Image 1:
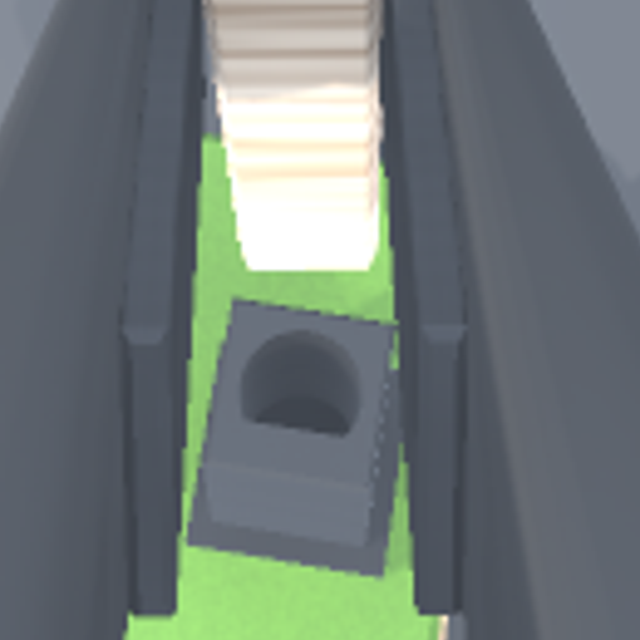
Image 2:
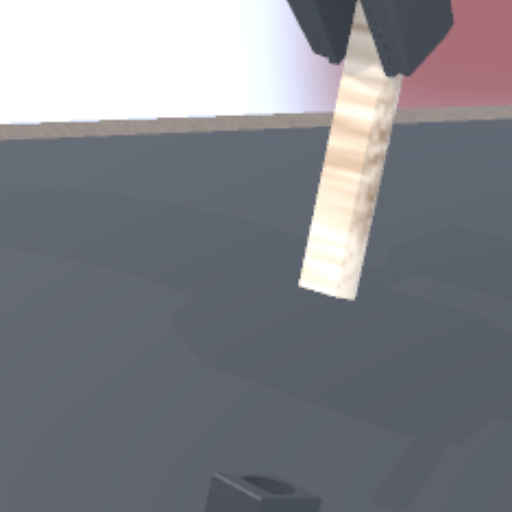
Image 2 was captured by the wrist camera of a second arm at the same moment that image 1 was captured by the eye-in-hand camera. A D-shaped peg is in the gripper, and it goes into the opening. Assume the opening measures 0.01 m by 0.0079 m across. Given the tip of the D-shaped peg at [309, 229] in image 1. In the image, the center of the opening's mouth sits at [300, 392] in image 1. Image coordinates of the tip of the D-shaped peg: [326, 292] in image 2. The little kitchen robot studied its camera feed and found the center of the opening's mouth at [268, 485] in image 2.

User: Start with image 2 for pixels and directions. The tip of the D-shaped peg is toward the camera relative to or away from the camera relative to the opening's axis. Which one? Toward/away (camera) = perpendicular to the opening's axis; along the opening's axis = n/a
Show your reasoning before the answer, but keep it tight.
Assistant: Image 2: tip at [326, 292], opening at [268, 485]
Image 1: tip at [309, 229], opening at [300, 392]
Let g be the gap along the axis, d the offset away from image 2's camera, and s the offset to the right in image 2
s ≈ 2.5 mm
In image 2 it looks 34.2 mm out along the axis: 0.97 g + 0.25 d = 34.2
In image 1 it looks 10.9 mm out along the axis: 0.22 g + 0.76 d + 0.62 s = 10.9
Solving: g = 34.7 mm, d = 2.3 mm
Answer: away
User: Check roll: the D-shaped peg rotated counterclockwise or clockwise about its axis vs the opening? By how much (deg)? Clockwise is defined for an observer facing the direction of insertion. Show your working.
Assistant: Across its tip, its midline runs from [305, 286] to [349, 299]
Matched to the opening, that would run from [308, 286] to [345, 298]
So it's rolled about 10° counterclockwise
Answer: 10° counterclockwise
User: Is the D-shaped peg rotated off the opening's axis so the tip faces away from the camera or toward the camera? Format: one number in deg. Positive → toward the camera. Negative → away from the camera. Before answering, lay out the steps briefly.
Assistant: If it were straight, the D-shaped peg would be seen about 84° from end-on
It's seen about 85° from end-on
Its rear end leans 85 - 84 = 1° away from the camera, so its tip points toward the camera
Answer: +1
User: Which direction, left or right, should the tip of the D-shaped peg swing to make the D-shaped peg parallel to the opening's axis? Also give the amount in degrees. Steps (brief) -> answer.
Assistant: Tip at [326, 292]
30 mm back along its center line: [364, 113]
If it were straight, that would be at [367, 114]
The difference has a component of 3.0 px left
At about 6.18 px/mm, that's 3.0 / 6.18 = 0.5 mm
Its rear end leans asin(0.5 / 30) = 1° that way, so its tip points right
Answer: 1° left
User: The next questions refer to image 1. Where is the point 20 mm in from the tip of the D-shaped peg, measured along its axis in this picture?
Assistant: [302, 138]
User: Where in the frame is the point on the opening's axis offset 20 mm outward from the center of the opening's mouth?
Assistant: [300, 330]
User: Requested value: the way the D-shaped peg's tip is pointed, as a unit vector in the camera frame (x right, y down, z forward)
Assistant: [0.02, 0.49, 0.87]
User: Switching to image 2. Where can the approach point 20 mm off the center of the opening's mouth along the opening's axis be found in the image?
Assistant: [292, 374]
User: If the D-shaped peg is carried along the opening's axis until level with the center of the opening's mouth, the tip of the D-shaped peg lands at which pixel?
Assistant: [283, 485]
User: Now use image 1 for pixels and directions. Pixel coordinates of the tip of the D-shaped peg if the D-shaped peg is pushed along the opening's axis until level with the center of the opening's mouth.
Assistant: [307, 350]
